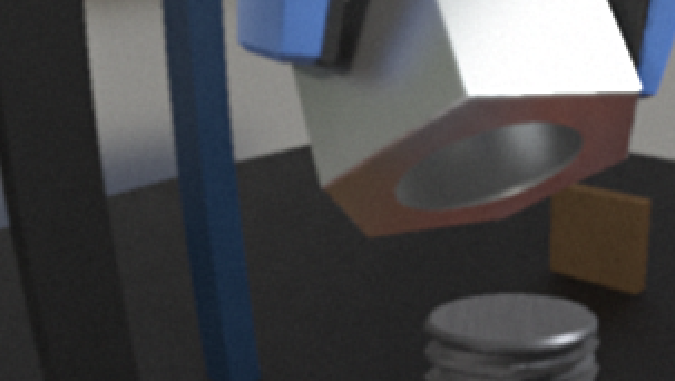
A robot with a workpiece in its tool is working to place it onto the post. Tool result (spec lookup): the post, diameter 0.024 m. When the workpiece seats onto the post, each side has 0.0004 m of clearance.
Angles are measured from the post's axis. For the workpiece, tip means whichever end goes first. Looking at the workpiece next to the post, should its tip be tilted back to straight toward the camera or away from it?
Its tip should be tilted back away from the camera.
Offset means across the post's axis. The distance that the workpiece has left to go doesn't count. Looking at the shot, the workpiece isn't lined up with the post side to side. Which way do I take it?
Right
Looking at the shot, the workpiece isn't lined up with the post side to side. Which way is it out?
Left
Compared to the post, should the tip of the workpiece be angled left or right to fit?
Left.
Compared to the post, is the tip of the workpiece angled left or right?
Right.
